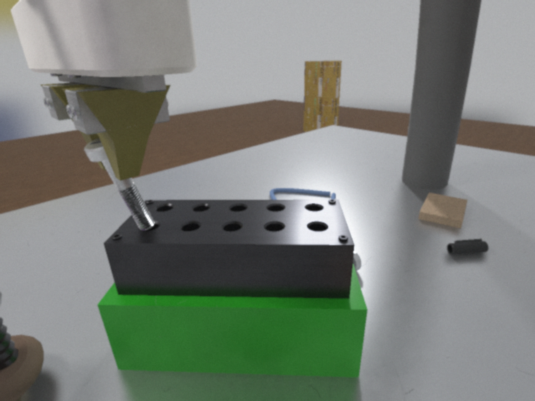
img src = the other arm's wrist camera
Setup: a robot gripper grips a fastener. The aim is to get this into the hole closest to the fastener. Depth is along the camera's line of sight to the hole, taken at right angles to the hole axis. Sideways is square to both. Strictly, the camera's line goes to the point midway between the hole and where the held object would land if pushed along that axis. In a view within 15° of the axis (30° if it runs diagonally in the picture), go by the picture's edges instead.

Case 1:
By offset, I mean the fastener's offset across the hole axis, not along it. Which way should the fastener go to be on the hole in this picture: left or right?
right
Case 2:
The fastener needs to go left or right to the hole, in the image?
Right
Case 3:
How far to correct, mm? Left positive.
-1 mm
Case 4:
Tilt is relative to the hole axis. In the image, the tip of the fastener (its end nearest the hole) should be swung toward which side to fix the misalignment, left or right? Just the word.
left
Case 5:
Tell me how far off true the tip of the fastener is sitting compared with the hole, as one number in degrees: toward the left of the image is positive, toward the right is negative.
-13.0°
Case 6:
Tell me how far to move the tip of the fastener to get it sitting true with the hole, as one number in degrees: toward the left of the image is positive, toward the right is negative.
13.0°
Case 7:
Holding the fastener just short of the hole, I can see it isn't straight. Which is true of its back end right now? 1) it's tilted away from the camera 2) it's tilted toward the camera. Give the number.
2
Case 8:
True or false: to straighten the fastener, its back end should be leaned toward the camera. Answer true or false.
false
